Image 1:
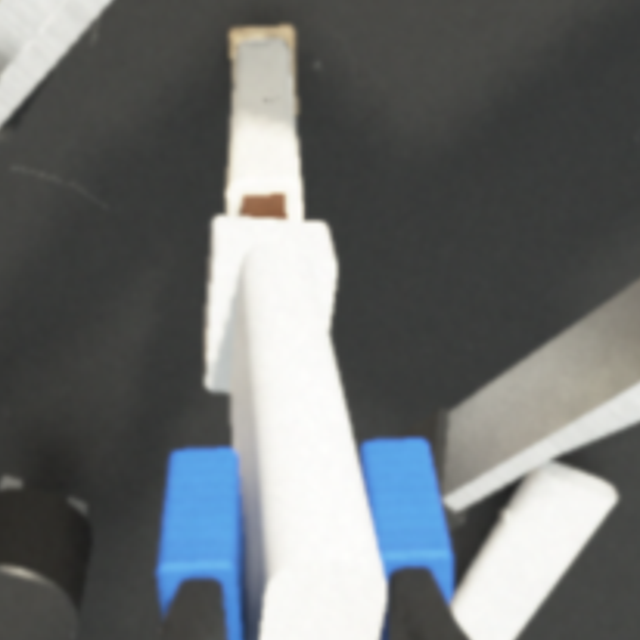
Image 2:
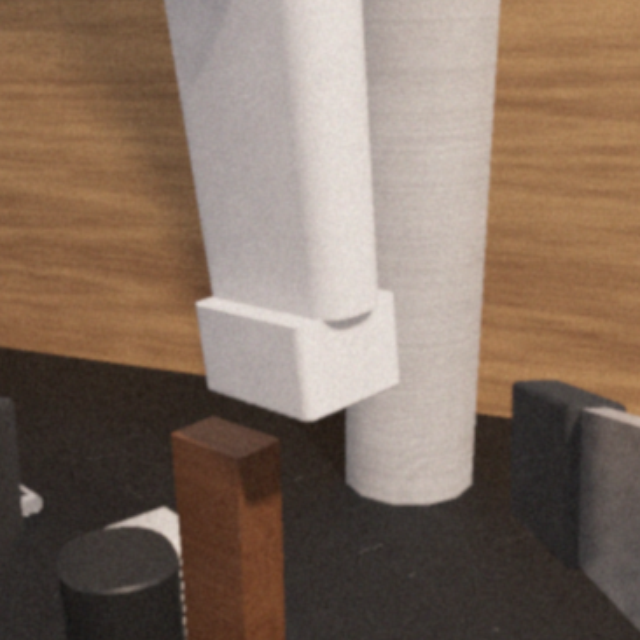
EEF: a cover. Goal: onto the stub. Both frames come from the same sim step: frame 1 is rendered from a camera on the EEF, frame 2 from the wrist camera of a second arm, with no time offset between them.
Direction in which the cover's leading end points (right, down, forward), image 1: [-0.10, -0.60, 0.79]
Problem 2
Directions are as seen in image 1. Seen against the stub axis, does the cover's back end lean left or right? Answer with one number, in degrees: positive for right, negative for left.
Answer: +3.2
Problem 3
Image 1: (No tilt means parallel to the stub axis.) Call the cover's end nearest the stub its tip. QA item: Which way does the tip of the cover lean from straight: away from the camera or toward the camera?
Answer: The tip leans 4.1° toward the camera.
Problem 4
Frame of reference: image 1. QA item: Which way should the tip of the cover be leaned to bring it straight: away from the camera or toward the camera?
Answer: The tip should be leaned 4.1° away from the camera.
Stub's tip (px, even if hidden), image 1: (266, 347)
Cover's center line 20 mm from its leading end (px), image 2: (284, 236)
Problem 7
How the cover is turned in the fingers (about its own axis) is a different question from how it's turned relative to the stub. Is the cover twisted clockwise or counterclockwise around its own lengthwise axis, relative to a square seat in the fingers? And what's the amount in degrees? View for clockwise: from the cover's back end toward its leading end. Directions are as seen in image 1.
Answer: Clockwise, 8.1°
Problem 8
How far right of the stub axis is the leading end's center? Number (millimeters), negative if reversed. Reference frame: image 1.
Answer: -0.3
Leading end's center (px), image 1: (264, 287)
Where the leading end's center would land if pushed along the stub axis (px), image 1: (264, 256)
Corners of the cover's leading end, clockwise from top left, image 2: (205, 389), (295, 355), (403, 383), (309, 424)
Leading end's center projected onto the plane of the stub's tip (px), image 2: (303, 466)
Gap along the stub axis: 11.7 mm
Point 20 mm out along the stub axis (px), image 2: (218, 304)
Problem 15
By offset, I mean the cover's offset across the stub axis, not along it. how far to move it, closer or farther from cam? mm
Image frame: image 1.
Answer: farther, 15.7 mm
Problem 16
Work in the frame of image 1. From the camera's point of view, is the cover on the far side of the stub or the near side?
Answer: The near side
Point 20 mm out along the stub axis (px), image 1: (267, 408)
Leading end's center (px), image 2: (301, 386)
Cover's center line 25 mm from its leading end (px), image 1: (276, 377)
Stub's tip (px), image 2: (224, 436)
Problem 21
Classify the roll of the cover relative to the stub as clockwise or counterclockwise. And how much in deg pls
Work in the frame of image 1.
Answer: Clockwise, 8.0°
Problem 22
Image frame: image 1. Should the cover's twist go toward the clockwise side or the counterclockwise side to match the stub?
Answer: counterclockwise
